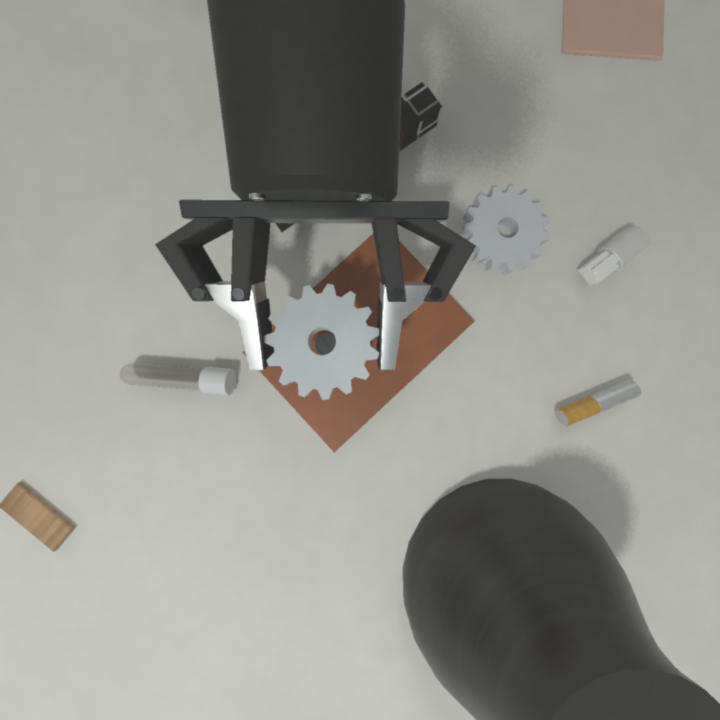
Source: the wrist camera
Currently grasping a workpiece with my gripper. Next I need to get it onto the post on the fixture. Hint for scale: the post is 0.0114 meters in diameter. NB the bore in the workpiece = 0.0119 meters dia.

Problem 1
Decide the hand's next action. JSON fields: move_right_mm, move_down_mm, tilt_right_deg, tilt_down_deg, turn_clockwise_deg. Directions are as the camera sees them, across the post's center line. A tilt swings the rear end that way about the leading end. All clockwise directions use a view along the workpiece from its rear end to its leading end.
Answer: {"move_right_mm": 0.0, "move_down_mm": -0.2, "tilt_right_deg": 0, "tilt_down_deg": 0, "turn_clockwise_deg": 0}
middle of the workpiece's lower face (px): (324, 343)
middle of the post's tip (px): (326, 344)
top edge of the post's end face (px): (326, 333)
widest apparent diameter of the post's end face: 23 px
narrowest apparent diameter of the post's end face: 23 px
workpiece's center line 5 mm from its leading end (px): (322, 342)
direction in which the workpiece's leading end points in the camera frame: [-0.01, 0.03, 1.00]
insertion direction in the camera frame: [-0.01, 0.03, 1.00]
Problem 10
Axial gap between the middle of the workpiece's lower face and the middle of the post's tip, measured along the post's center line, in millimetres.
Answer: Unclear from nearly end-on: probably 6 to 22 mm. A look from the side would help.
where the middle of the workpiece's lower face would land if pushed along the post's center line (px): (326, 345)
